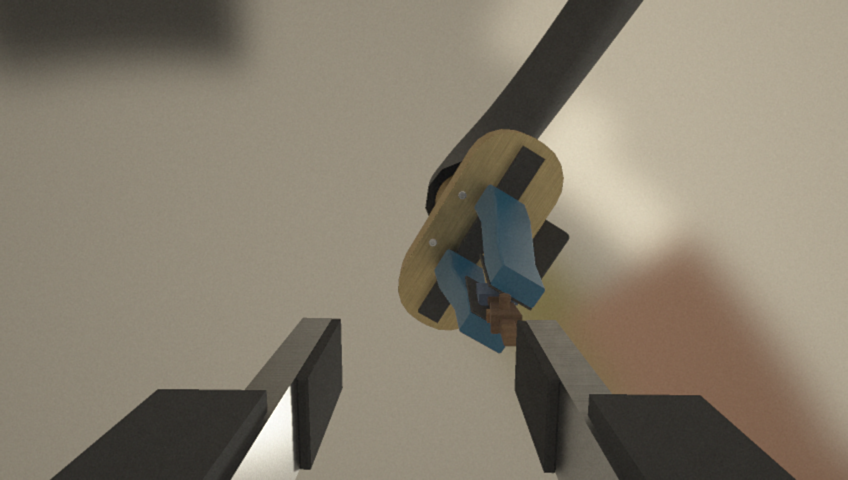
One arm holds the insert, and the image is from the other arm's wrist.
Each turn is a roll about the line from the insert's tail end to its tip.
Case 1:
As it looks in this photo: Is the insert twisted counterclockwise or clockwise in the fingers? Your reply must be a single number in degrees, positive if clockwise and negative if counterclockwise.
-32

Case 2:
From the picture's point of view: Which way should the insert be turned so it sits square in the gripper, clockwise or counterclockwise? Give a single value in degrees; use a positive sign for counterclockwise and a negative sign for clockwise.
-32

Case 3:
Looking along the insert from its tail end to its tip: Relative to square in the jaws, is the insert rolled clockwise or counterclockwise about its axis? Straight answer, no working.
clockwise

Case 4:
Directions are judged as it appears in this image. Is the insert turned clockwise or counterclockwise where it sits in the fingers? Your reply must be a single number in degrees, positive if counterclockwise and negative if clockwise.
32
